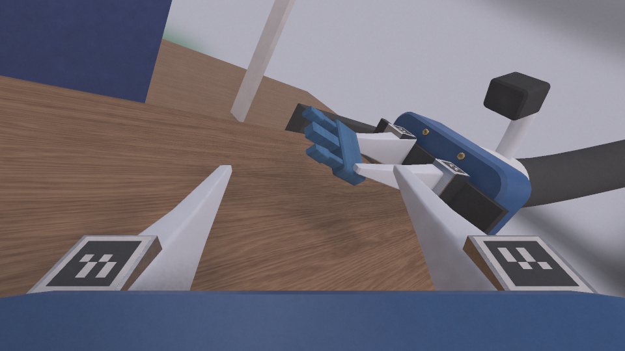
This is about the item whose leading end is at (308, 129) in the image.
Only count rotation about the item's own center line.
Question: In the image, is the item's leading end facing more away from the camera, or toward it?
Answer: Toward
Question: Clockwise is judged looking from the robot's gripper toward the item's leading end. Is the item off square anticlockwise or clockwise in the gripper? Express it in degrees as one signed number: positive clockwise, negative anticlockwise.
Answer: -26.2
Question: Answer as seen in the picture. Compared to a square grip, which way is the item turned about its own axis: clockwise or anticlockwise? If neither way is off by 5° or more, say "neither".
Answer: Clockwise
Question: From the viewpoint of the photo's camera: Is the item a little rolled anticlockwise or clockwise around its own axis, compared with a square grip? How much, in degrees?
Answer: 26.2° clockwise
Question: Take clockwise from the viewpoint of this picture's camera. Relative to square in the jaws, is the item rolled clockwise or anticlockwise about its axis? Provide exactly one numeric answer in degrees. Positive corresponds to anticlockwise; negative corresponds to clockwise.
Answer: -26.2
